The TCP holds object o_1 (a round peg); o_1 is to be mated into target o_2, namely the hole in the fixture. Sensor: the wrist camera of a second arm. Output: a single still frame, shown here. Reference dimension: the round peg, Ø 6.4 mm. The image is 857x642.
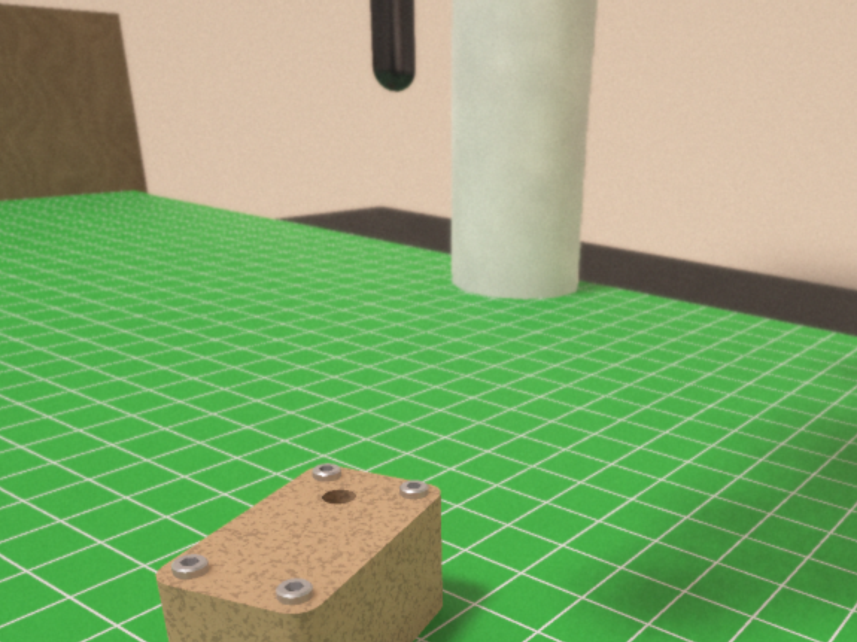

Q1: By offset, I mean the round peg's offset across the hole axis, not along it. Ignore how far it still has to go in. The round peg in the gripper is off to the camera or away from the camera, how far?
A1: To the camera, 24.0 mm.
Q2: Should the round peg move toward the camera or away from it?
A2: away
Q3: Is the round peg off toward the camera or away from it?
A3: toward
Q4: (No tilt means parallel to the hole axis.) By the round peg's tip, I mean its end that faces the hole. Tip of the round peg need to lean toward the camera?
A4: No
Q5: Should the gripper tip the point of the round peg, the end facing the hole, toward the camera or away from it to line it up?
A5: Away from it
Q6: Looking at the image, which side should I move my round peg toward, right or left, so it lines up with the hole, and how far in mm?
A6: Left, 13.6 mm
